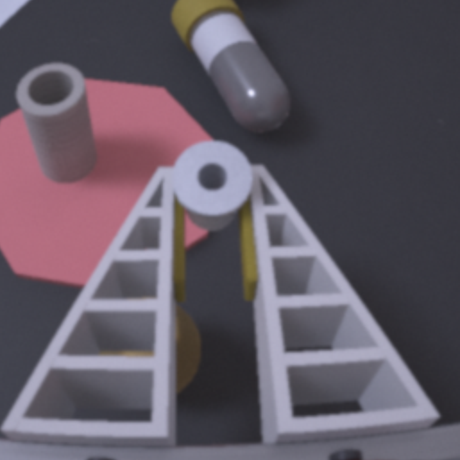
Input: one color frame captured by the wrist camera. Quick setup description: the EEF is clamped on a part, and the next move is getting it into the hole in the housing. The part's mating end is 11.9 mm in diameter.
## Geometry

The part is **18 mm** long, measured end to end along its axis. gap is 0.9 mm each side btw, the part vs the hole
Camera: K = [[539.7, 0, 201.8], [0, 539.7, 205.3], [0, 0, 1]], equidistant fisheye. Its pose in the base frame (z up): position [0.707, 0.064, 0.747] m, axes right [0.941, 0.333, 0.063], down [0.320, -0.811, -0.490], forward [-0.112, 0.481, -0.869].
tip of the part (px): (211, 206)
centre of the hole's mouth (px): (50, 87)
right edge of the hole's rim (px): (73, 84)
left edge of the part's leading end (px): (185, 209)
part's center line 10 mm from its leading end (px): (211, 191)
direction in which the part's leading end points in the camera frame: [0.00, 0.32, 0.95]
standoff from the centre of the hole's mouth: 5.4 mm
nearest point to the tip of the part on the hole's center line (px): (47, 74)

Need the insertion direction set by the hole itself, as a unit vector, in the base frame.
[0.00, 0.00, -1.00]

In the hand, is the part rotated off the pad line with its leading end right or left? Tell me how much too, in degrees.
0°

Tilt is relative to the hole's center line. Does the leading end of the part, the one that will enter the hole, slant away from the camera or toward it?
away

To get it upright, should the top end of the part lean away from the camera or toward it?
away

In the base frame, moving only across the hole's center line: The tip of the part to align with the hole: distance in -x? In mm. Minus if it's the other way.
56.1

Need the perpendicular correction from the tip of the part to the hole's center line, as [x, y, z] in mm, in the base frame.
[-56.1, 23.0, 0.0]

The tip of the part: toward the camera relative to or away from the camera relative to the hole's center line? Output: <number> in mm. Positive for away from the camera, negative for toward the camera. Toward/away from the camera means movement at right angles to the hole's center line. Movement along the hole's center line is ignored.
-47.3

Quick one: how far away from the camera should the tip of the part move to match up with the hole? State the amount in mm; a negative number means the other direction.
47.3

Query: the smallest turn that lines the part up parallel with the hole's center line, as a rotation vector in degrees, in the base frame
[-11, 0, 0]

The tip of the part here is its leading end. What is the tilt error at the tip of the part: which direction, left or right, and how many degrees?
Right, 5°
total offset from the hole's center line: 60.6 mm
